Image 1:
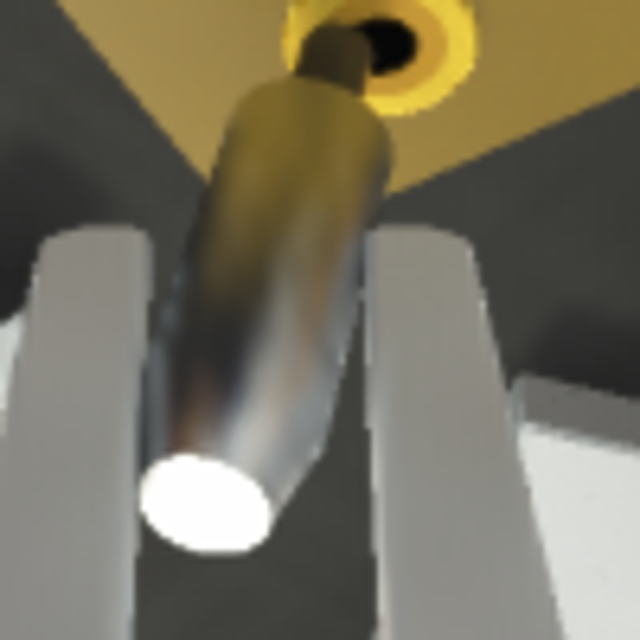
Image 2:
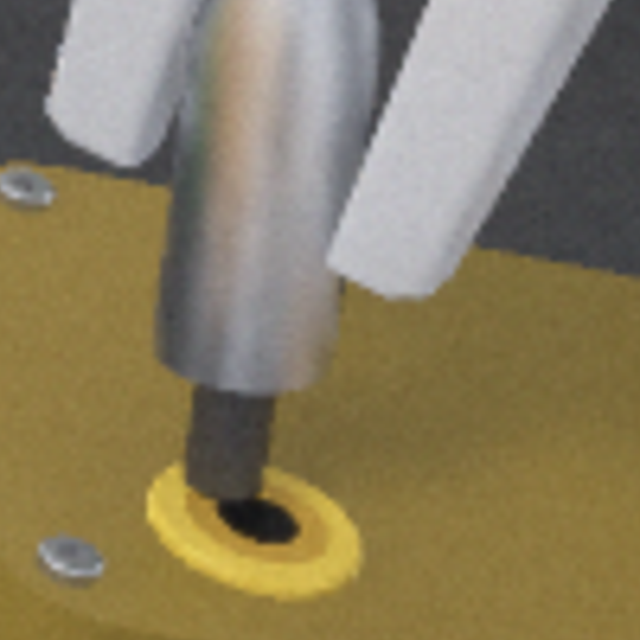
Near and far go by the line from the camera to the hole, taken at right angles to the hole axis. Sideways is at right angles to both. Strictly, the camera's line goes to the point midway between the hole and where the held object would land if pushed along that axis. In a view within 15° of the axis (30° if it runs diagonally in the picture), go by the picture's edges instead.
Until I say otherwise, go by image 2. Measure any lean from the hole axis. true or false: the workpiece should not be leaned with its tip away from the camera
false

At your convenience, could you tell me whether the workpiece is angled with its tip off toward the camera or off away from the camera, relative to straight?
Toward

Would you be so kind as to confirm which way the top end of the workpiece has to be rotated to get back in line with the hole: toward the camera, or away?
Toward

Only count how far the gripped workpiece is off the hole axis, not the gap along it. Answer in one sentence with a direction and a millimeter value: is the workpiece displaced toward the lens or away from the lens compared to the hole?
It is displaced 1.2 mm away from the lens.

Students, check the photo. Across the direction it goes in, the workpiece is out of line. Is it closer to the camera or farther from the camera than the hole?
Farther

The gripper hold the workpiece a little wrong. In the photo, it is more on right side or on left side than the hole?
Left side

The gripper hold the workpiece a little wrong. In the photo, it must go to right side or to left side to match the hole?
Right side

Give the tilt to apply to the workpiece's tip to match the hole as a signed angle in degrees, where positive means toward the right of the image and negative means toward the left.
-11.9°

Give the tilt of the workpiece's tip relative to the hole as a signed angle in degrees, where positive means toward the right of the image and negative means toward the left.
+11.9°

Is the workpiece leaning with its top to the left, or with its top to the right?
Top to the left
